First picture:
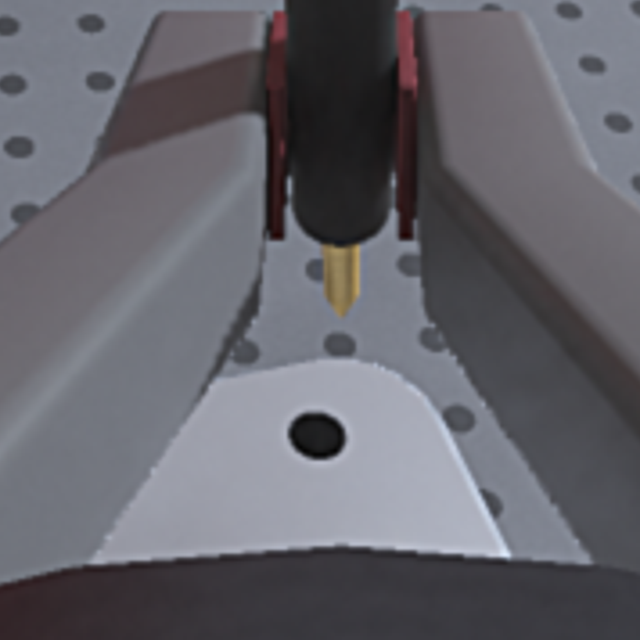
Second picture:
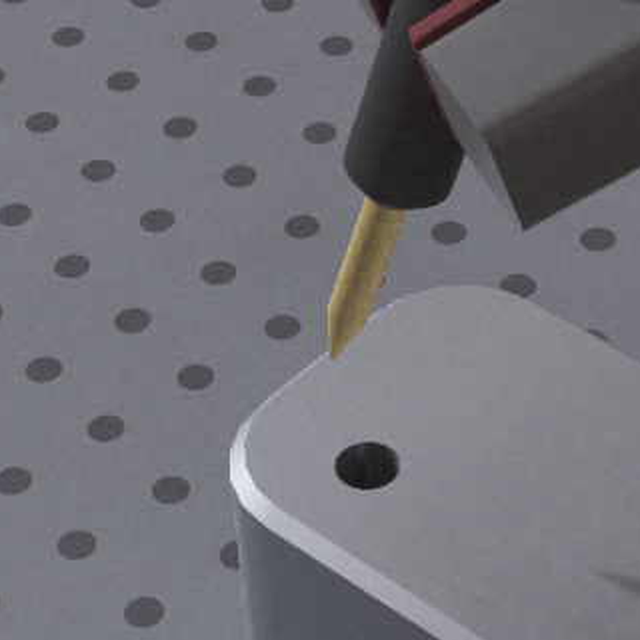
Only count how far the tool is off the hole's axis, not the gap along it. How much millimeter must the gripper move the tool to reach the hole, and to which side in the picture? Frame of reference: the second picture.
2.2 mm to the right
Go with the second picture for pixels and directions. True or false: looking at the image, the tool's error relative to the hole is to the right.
False
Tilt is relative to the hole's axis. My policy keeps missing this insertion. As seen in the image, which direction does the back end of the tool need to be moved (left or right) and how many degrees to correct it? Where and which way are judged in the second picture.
Left, 16.8 degrees
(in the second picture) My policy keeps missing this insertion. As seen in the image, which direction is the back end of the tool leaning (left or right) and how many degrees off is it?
Right, 16.8 degrees
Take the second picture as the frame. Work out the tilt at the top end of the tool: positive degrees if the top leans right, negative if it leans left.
+16.8°
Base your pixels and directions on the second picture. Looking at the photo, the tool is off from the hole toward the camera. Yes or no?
Yes
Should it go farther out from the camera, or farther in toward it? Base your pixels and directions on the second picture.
Farther out from the camera, 0.6 mm.
